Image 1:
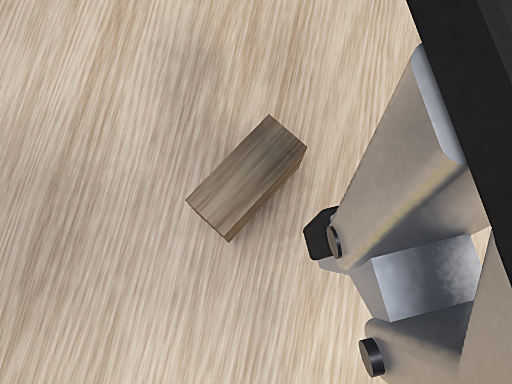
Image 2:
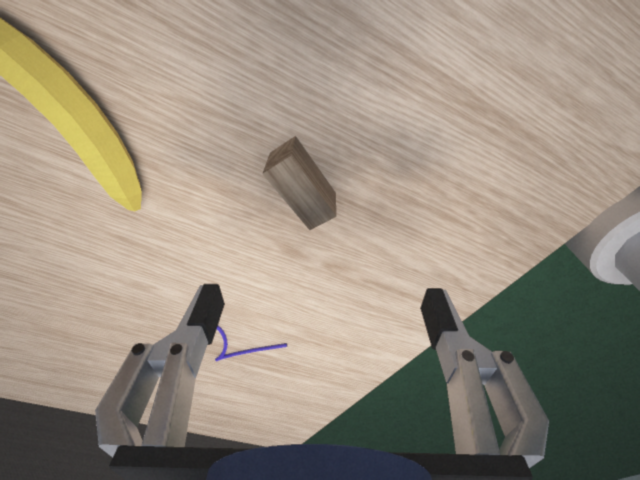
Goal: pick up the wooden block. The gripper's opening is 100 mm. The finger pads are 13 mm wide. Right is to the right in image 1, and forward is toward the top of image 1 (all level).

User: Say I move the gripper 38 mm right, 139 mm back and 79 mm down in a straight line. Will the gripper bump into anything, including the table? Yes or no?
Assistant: No
